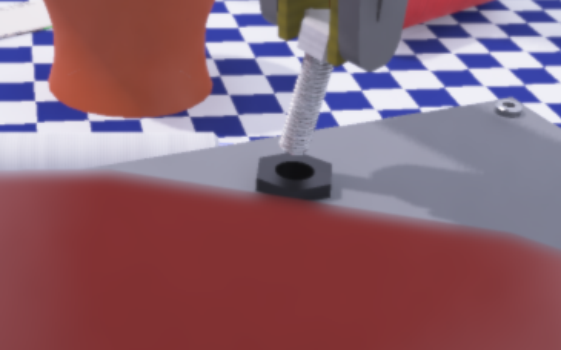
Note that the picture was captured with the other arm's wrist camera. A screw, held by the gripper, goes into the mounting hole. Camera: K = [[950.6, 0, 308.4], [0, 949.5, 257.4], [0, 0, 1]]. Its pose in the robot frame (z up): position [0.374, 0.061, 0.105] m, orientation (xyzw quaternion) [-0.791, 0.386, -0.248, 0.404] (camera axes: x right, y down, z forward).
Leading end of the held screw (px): [293, 147]
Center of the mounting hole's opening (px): [294, 170]
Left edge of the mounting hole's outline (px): [274, 168]
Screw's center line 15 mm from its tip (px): [317, 65]
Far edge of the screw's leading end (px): [294, 139]
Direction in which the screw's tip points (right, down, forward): [-0.25, 0.75, 0.61]
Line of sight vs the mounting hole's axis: 62°
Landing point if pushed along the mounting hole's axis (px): [292, 160]
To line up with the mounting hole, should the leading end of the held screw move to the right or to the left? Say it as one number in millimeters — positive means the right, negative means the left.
1
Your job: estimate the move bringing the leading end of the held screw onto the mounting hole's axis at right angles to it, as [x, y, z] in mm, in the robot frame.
[-2.5, -2.3, 0.0]
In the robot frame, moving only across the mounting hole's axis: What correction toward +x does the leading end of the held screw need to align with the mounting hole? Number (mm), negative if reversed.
-2
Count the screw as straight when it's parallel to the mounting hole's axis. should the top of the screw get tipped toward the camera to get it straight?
no
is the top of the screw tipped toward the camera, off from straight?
yes
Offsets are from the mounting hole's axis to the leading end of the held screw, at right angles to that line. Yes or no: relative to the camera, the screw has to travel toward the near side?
Yes
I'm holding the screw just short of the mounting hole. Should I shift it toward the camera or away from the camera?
I should shift it toward the camera.
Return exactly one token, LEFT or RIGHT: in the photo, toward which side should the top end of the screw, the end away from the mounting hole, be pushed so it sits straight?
LEFT
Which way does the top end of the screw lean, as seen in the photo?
Right
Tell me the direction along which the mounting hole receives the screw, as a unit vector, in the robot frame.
[0.00, 0.00, -1.00]
